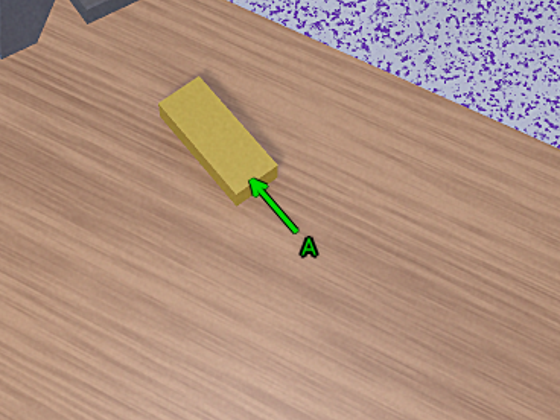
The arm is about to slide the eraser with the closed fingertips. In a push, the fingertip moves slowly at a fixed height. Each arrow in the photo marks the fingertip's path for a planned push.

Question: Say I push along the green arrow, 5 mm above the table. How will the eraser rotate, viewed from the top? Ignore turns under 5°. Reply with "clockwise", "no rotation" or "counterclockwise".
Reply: no rotation
